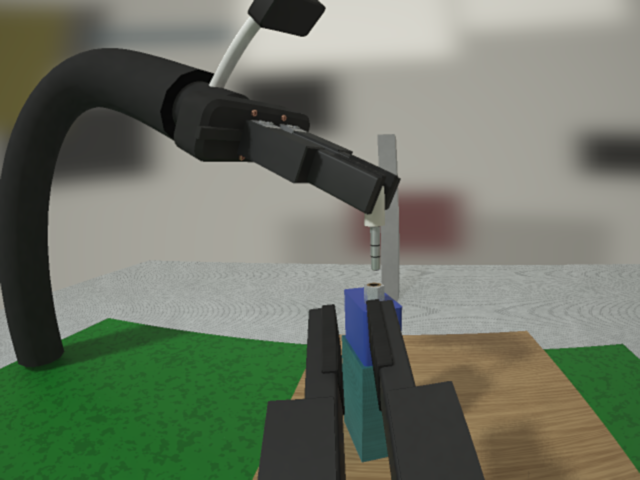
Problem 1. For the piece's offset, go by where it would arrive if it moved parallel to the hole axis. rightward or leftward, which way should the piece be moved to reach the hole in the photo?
leftward

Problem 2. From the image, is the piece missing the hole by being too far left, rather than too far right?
No
